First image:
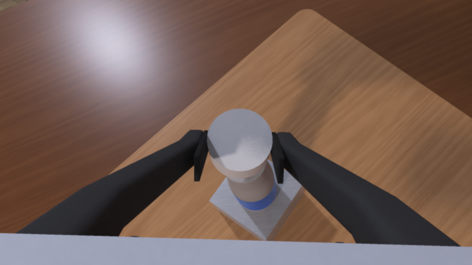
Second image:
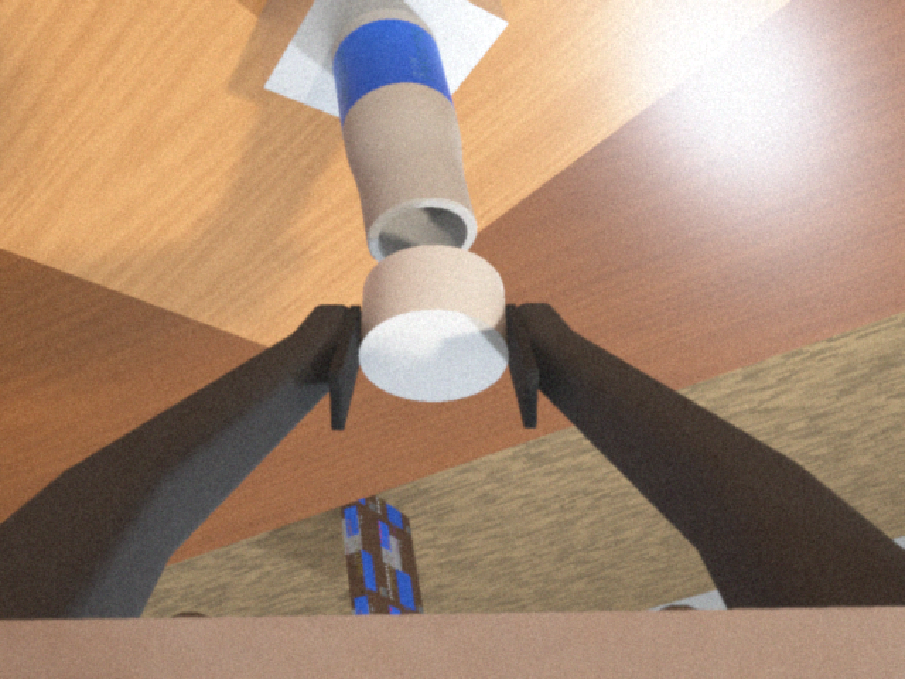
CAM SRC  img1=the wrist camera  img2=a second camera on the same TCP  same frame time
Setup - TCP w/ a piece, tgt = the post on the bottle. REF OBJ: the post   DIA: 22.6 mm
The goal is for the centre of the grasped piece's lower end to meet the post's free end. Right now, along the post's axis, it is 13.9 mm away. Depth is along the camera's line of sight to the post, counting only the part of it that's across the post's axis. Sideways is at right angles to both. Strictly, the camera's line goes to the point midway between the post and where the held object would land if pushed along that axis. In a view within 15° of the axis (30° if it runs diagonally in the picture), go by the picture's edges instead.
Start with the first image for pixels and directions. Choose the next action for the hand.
Tilt the piece's tail end 6° left and 8° to the far side, pivoting on its leading end. Then push it straight on.
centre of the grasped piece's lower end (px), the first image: (239, 149)
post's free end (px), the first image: (243, 160)
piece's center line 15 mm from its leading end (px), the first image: (239, 139)
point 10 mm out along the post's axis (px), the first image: (240, 153)
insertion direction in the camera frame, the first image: [0.15, 0.40, 0.90]
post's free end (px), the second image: (422, 238)
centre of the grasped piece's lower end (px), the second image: (433, 293)
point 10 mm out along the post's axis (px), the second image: (430, 276)
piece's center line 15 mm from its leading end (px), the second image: (433, 355)
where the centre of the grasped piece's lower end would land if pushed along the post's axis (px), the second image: (422, 239)
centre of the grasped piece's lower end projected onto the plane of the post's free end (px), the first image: (243, 159)
